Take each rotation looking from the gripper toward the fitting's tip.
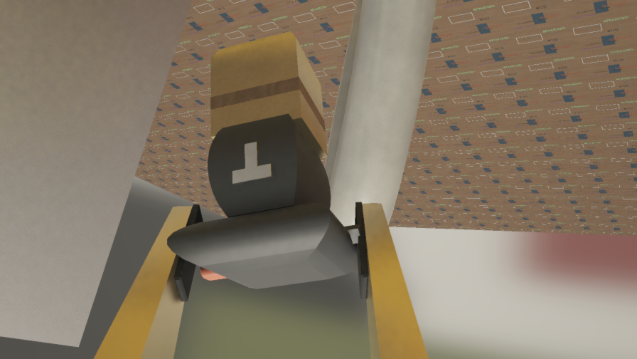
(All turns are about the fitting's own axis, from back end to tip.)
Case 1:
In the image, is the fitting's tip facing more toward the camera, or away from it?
Away
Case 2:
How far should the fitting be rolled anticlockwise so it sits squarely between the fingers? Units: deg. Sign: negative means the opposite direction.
-15
